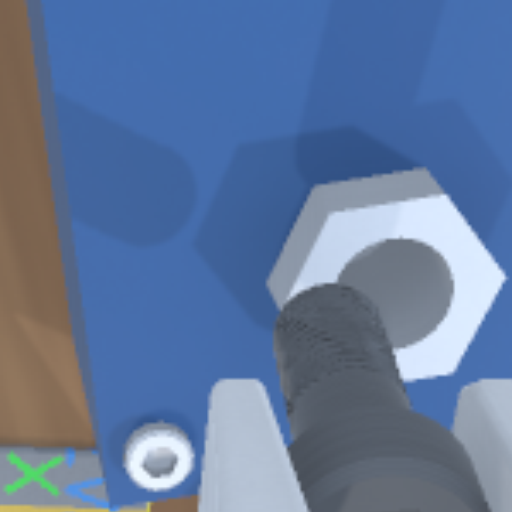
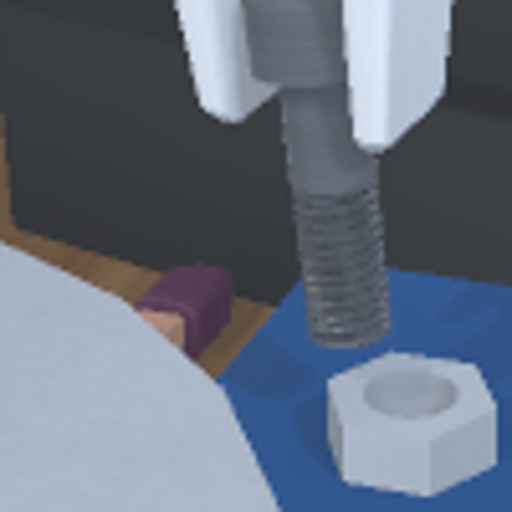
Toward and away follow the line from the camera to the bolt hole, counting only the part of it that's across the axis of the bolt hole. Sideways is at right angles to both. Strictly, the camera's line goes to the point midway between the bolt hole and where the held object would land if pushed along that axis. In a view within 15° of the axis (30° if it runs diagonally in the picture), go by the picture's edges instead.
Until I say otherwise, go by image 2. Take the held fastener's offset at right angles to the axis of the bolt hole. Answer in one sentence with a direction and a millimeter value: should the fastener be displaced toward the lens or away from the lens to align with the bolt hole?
It should be displaced 2.8 mm toward the lens.
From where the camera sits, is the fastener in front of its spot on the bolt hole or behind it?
behind
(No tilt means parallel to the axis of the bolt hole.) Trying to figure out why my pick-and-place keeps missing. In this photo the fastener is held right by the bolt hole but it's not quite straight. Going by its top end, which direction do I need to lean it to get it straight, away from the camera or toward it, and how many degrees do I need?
Toward the camera, 3°
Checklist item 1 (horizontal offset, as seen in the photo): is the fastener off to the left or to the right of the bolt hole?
Left
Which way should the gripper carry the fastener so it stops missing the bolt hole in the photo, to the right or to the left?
It should carry it to the right.
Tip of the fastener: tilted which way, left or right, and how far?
5° to the right
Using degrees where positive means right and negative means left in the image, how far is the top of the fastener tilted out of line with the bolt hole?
-5°
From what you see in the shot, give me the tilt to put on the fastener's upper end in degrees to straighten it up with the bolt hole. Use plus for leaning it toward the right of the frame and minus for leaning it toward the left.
5°
